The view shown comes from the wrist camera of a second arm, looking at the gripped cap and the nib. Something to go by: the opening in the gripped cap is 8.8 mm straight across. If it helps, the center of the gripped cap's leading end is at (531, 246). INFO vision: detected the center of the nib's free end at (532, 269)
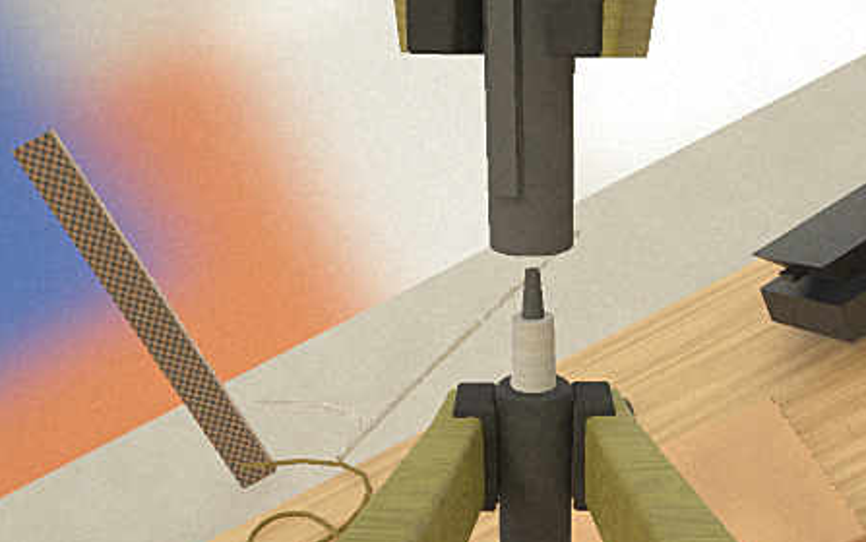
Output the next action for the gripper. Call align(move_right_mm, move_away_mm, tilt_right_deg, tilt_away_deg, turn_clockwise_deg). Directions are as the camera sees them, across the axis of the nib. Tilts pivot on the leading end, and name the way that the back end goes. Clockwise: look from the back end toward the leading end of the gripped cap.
align(0.1, 14.8, 0, 0, 0)
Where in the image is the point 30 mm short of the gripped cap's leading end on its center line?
(529, 30)
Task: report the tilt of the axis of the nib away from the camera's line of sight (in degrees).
75°
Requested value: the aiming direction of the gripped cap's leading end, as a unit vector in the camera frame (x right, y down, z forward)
[0.01, 0.90, 0.43]
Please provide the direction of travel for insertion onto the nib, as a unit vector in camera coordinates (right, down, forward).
[0.01, 0.90, 0.43]
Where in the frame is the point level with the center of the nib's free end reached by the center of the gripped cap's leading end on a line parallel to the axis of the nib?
(531, 295)
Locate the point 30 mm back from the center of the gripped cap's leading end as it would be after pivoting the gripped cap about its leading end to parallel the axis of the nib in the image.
(529, 30)
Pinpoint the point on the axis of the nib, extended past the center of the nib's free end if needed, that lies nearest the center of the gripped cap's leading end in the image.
(532, 224)
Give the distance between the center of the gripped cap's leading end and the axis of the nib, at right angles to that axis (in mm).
14.8 mm
